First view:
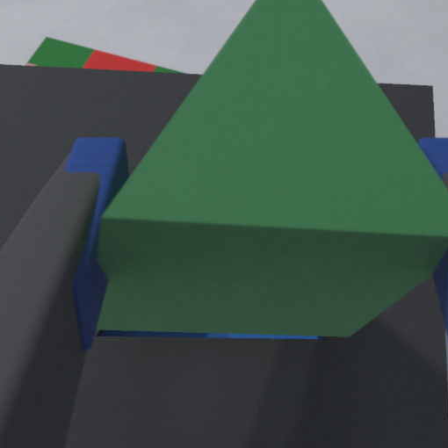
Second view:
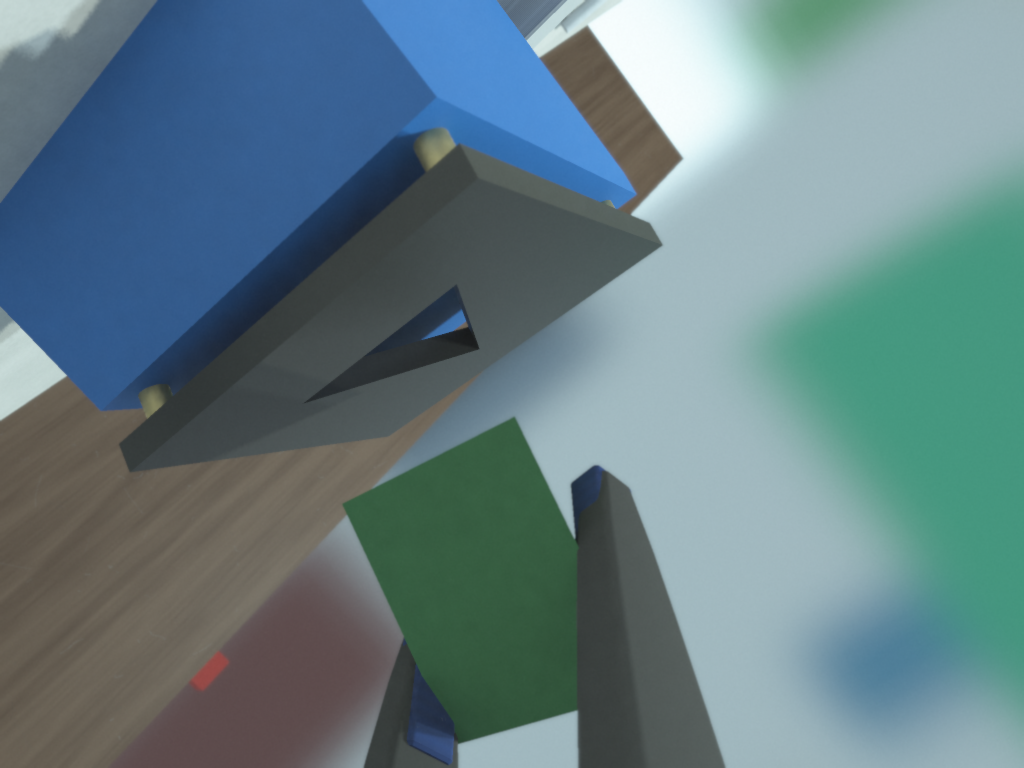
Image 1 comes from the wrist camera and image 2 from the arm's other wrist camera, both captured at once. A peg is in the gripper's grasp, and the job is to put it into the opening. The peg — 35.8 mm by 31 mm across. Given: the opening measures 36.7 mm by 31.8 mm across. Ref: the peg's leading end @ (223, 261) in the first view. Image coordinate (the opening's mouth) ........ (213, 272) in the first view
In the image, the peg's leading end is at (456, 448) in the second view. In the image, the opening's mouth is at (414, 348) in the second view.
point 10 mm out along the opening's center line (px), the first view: (217, 260)
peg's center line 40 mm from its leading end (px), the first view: (289, 138)
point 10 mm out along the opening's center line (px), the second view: (439, 398)
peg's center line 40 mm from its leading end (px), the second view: (563, 672)
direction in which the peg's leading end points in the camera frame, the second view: [-0.44, -0.90, 0.07]
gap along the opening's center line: 19.1 mm
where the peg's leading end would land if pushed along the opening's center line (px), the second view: (407, 348)
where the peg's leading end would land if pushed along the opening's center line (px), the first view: (215, 282)
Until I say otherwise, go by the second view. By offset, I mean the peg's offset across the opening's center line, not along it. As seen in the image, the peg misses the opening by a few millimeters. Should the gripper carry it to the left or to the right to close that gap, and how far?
To the right, 1.1 mm
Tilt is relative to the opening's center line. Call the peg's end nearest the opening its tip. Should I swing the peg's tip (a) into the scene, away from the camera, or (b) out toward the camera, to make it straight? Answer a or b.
a
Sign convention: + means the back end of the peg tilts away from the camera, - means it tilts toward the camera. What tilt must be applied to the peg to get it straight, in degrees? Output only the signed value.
-9
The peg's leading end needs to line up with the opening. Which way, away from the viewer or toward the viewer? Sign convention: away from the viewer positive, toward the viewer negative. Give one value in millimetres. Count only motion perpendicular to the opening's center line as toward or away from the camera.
1.3
